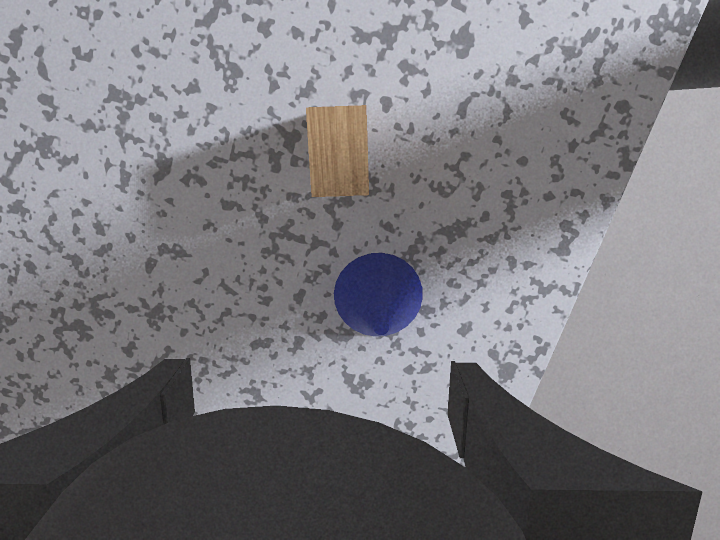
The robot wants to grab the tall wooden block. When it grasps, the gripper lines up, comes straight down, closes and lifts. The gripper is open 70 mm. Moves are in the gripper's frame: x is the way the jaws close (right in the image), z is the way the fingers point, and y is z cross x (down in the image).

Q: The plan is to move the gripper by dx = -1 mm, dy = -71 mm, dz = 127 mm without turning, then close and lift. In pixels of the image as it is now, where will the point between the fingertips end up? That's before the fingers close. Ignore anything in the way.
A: [338, 113]

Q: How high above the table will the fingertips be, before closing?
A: 93 mm

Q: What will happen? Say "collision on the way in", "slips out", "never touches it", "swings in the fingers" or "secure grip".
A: secure grip

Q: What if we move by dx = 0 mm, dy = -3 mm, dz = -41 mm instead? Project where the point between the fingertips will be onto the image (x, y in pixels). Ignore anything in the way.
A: [305, 477]

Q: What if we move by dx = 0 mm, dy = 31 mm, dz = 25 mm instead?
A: [327, 431]

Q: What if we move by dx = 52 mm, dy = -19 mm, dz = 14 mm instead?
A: [503, 305]

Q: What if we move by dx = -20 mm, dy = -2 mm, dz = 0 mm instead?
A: [246, 381]

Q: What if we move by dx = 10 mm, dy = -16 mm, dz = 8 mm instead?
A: [359, 322]

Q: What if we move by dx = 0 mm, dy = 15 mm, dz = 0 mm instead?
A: [321, 435]

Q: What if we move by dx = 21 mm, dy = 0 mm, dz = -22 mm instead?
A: [403, 435]

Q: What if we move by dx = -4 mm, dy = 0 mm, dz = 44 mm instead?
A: [318, 324]
